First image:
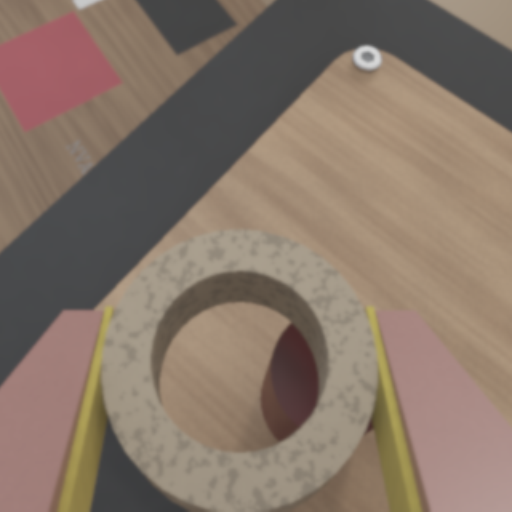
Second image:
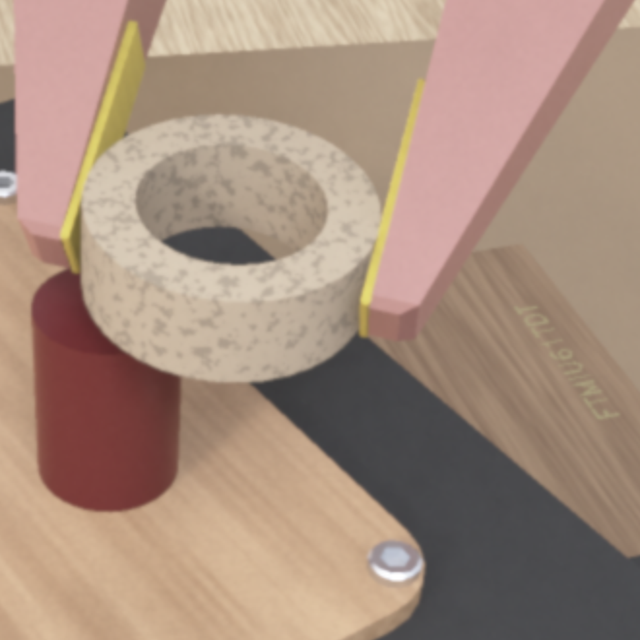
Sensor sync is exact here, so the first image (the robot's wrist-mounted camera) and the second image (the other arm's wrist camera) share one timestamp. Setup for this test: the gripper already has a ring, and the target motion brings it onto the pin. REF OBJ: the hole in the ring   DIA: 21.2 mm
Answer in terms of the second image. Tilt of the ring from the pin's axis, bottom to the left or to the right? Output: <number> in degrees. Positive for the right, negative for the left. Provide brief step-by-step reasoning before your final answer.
Bottom at (225, 284)
10 mm back along its center line: (230, 215)
If it were straight, that would be at (229, 211)
The difference has a component of 1.3 px to the right
At about 9.08 px/mm, that's 1.3 / 9.08 = 0.1 mm
Its top leans asin(0.1 / 10) = 1° that way, so its bottom points to the left
So: -1
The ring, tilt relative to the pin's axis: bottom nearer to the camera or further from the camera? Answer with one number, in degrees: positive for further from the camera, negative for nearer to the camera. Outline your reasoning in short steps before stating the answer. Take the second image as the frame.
Bottom at (225, 284)
10 mm back along its center line: (230, 215)
If it were straight, that would be at (229, 211)
The difference has a component of 3.7 px nearer to the camera
At about 5.16 px/mm, that's 3.7 / 5.16 = 0.7 mm
Its top leans asin(0.7 / 10) = 4° that way, so its bottom points further from the camera
So: 4
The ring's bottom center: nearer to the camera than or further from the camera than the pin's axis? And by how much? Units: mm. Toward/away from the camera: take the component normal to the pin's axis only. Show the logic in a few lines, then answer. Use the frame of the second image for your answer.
The second image: bottom at (225, 284), pin at (107, 306)
The first image: bottom at (239, 380), pin at (333, 371)
Let g be the gap along the axis, d the offset away from the second image's camera, and s the offset to the right in the second image
s ≈ 13.5 mm
In the second image it looks 2.5 mm out along the axis: 0.8 g + 0.61 d - 0.03 s = 2.5
In the first image it looks -8.7 mm across the axis (right is positive): 0.83 d - 0.55 s = -8.7
Solving: g = 4.8 mm, d = -1.5 mm
So: 1.5 mm nearer
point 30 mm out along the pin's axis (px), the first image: (377, 315)
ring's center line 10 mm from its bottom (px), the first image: (239, 359)
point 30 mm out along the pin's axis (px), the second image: (107, 77)
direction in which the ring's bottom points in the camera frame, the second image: [-0.06, 0.68, 0.73]
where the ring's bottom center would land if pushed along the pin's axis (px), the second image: (223, 318)
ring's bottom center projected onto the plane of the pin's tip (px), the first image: (238, 386)
